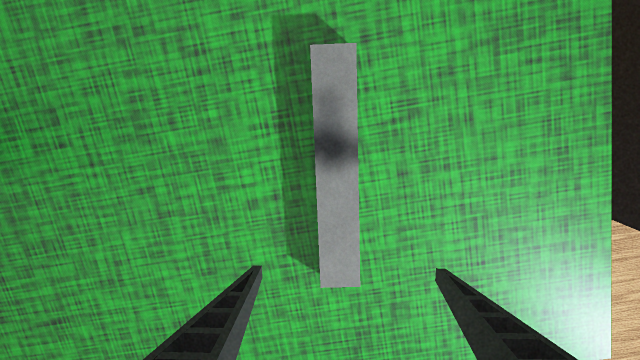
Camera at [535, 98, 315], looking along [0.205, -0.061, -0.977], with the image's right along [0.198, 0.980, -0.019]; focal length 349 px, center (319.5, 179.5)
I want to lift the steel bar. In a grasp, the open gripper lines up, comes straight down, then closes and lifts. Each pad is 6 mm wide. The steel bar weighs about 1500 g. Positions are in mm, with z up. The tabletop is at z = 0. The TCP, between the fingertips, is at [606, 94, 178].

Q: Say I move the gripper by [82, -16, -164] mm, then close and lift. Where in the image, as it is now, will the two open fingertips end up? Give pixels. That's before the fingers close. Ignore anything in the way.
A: [297, 271] and [376, 272]

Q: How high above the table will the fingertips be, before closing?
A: 13 mm

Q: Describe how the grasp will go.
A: It swings in the fingers, since they grip too far from its center of mass.
